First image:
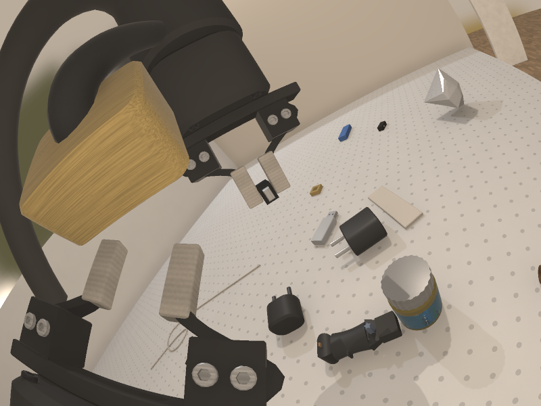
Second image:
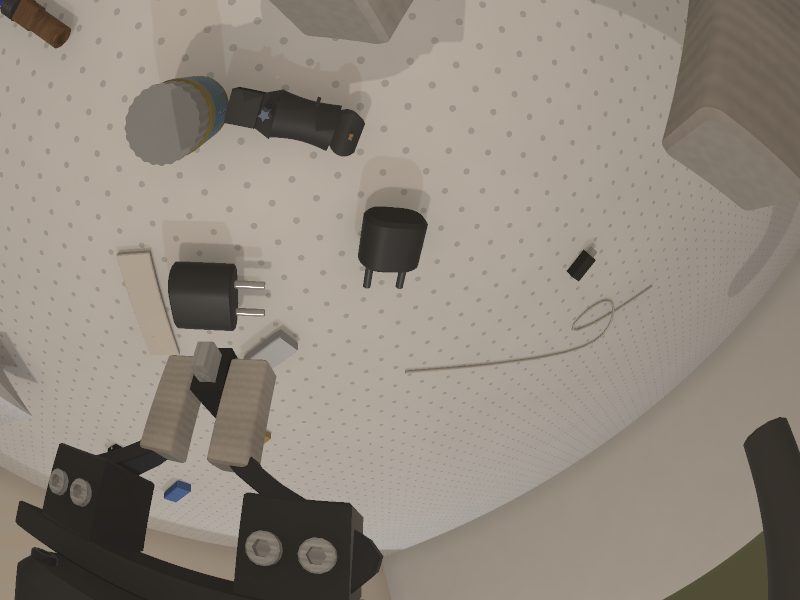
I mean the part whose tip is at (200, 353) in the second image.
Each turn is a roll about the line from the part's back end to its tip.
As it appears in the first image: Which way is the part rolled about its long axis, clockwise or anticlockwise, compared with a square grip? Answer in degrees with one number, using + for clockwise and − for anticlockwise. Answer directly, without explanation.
-4.5
